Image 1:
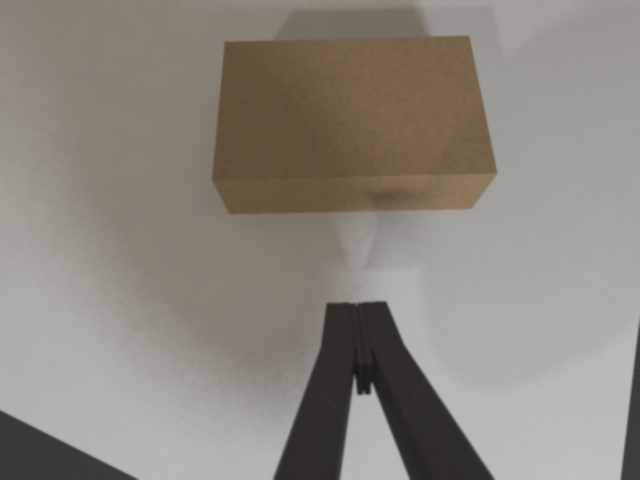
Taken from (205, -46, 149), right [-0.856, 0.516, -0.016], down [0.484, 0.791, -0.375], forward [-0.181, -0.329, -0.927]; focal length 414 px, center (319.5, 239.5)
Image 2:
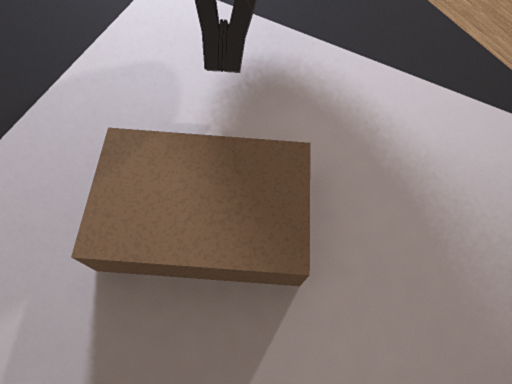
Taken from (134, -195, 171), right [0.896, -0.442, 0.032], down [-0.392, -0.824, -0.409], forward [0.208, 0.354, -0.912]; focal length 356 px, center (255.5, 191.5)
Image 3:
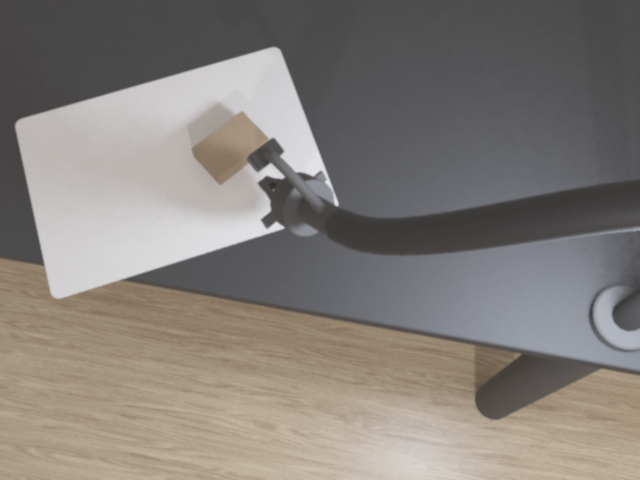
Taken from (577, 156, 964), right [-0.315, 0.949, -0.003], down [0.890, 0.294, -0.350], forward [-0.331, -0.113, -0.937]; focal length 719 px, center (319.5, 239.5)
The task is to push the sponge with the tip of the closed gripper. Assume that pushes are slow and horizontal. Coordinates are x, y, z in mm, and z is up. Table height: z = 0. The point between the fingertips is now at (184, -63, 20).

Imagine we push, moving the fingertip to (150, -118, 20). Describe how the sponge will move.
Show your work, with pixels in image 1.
The push goes from (356, 317) to (353, 143).
In image 1, it goes mostly up.
The center of mass is at (348, 125). Projected to the push's height, it's at (349, 114).
The push's line passes through the center of mass.
Pushing up, through the center of mass, slides it with almost no turn.
Answer: It slides along with almost no turn.

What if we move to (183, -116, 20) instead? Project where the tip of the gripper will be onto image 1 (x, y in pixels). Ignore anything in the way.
(277, 190)
